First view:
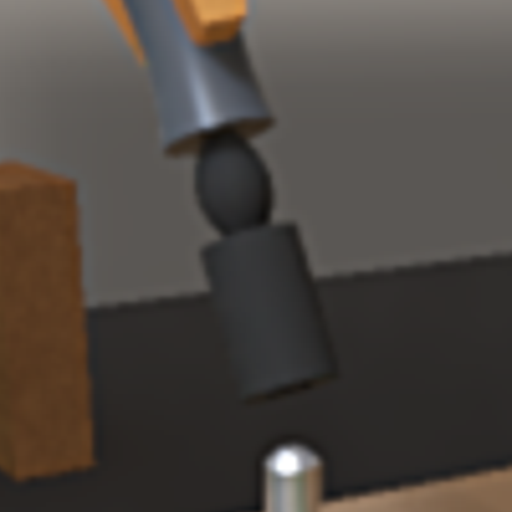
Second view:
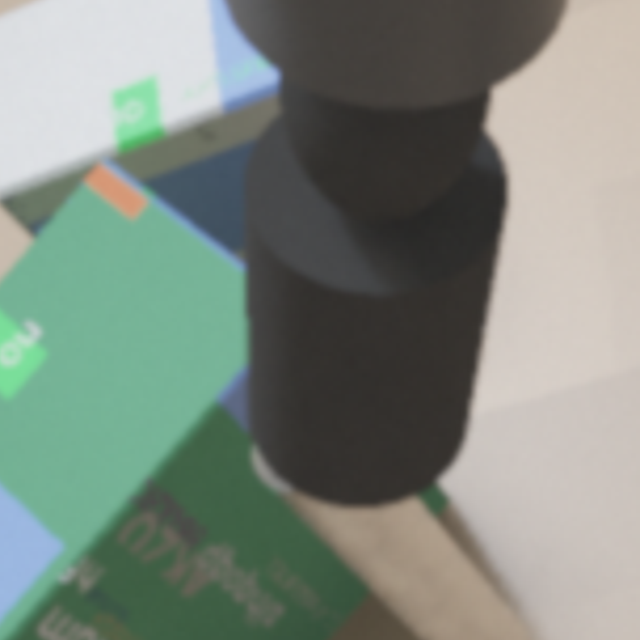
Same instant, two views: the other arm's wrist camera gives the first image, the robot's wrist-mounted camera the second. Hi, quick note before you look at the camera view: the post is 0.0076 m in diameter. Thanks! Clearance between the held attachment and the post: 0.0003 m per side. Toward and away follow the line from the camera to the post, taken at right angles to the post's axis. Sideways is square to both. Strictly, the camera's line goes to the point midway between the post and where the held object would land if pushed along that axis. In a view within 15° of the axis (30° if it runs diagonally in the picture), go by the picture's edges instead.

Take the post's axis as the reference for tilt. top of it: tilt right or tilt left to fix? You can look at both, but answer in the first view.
right
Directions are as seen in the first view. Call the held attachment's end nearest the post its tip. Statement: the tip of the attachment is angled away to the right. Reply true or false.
true
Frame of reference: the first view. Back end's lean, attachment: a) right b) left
b
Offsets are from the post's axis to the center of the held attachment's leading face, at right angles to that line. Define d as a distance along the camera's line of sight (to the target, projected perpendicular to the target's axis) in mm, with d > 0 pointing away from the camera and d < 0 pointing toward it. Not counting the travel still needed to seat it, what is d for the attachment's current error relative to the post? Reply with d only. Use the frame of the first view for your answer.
8.4
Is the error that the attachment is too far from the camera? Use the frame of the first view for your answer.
Yes
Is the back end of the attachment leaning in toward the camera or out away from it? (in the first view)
away
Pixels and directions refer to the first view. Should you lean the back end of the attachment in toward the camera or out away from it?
toward
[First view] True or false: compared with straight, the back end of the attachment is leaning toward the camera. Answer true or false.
false
